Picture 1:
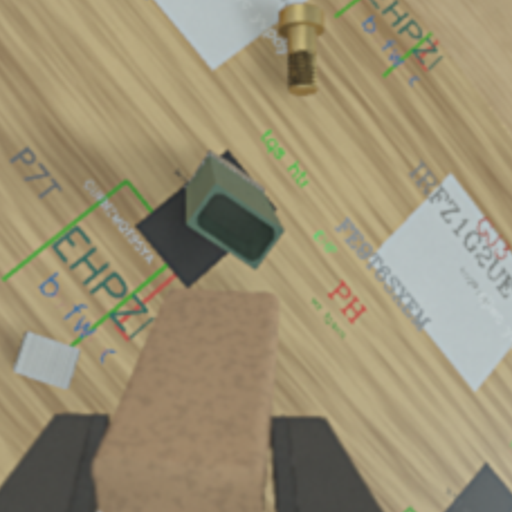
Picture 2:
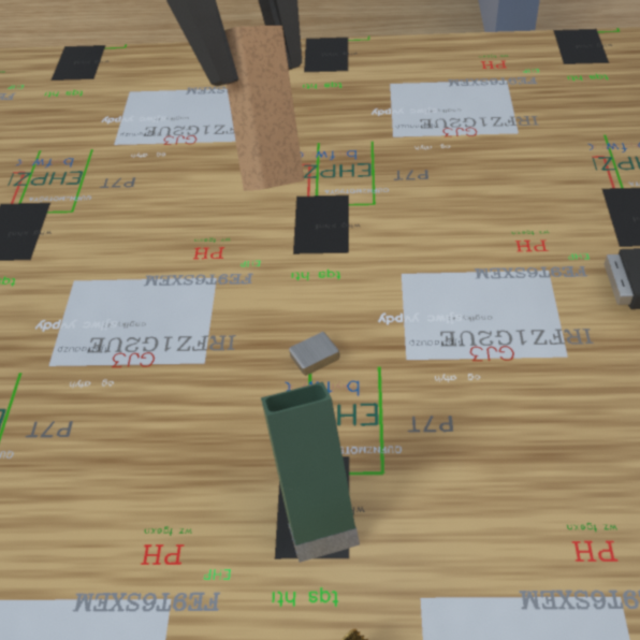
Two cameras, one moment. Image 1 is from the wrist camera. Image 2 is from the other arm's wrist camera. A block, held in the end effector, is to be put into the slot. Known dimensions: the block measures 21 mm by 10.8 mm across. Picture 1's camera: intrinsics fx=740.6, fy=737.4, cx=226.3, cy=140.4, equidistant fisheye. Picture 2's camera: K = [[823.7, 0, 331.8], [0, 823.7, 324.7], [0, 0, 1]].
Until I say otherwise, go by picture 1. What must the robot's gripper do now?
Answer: Swing the block's tail end 9° right and 6° up in the image, pivoting on its tip. Turn it 35° clockwise, as seen from its tail end. Shift the block 8 mm right and 2 mm down in the image. Then slide it straight in.
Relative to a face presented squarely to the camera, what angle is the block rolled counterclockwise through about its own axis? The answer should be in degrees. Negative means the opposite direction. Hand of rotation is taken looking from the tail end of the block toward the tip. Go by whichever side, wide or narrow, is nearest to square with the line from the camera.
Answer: 12
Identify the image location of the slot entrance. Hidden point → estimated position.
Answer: (236, 227)
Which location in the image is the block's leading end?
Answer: (221, 317)
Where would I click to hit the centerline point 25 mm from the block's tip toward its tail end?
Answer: (204, 388)
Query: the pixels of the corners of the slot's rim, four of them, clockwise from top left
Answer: (216, 189), (279, 231), (254, 264), (192, 222)
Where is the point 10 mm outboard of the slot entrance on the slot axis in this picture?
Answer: (238, 235)
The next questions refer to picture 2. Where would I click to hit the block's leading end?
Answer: (274, 185)
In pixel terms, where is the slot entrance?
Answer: (295, 398)
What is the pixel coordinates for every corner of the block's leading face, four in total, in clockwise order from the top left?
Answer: (241, 191), (285, 182), (307, 180), (262, 189)
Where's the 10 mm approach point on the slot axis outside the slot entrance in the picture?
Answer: (290, 374)
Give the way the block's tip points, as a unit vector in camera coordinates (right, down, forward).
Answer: [0.14, 0.96, 0.24]
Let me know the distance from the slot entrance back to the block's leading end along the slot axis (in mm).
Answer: 80
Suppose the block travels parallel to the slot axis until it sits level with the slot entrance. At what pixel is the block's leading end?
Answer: (314, 389)
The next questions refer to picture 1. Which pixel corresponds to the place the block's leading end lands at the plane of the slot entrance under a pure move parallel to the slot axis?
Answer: (208, 220)
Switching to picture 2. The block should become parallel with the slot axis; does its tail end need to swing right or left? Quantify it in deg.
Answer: 2° left
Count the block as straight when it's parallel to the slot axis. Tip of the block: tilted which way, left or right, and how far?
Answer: 2° to the left
